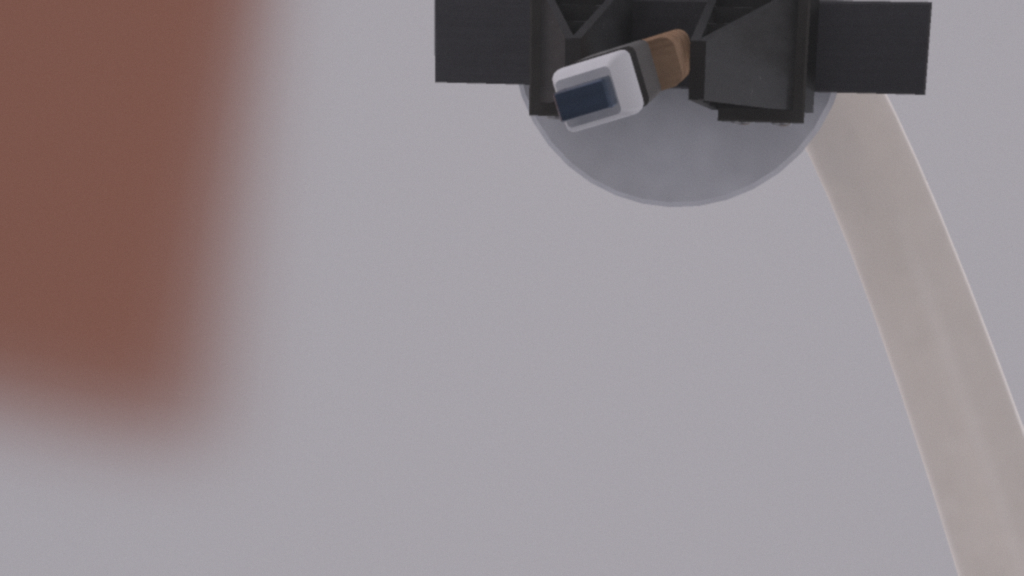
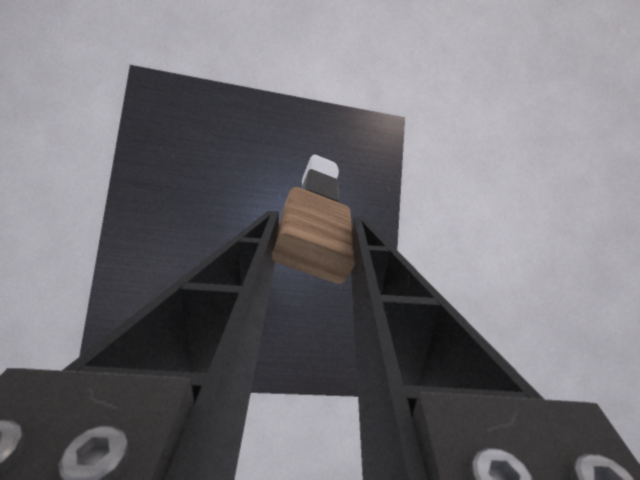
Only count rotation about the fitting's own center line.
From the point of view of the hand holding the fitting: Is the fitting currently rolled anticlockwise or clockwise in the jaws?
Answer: Clockwise

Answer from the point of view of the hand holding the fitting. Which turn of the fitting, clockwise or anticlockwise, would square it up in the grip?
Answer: Anticlockwise

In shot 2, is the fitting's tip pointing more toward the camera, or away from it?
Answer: Away

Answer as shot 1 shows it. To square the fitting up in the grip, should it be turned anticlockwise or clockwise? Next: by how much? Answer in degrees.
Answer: Clockwise, 18 degrees

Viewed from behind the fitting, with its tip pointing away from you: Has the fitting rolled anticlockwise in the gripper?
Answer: No
